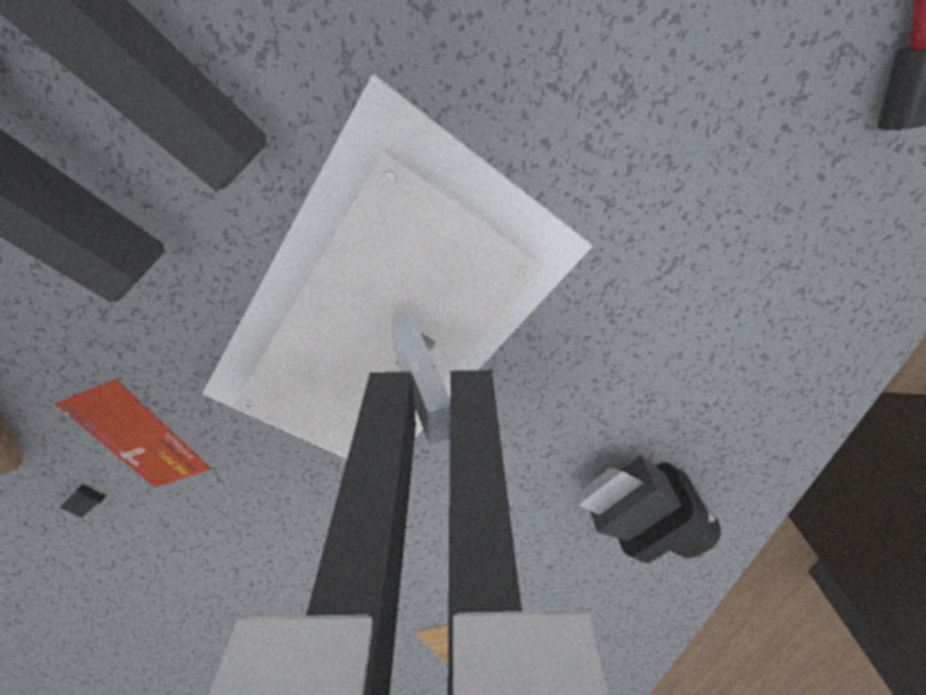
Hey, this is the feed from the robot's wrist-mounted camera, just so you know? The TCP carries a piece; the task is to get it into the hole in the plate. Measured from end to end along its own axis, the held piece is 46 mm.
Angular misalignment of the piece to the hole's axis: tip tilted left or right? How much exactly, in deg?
21° left
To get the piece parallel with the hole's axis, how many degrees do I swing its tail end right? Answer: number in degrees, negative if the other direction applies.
-21
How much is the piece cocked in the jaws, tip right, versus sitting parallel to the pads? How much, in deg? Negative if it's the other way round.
-20
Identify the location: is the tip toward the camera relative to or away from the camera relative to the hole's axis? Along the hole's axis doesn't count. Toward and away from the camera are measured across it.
toward
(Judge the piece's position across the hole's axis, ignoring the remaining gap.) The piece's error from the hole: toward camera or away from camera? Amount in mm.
Toward camera, 16 mm.
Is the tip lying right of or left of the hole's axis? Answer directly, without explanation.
left
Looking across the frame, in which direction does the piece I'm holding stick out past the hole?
To the left.
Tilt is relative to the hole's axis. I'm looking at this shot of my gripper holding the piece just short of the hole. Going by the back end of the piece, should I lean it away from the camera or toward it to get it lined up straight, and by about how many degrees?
Toward the camera, 7°
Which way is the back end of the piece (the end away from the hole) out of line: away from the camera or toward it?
Away from the camera
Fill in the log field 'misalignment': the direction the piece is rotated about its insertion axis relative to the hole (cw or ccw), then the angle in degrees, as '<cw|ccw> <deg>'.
ccw 37
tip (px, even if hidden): (401, 331)
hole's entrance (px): (415, 352)
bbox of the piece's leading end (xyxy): [391, 312, 411, 349]
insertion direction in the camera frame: [-0.01, -0.54, 0.84]
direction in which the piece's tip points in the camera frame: [-0.35, -0.64, 0.69]
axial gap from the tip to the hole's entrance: 11 mm
